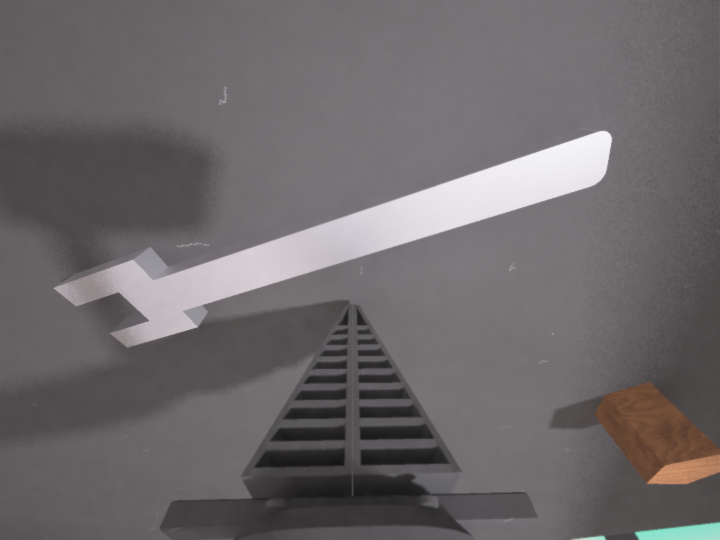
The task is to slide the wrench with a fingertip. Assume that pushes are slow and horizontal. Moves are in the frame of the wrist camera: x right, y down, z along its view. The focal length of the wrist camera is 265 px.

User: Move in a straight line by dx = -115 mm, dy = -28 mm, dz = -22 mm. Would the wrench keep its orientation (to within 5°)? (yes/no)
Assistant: no
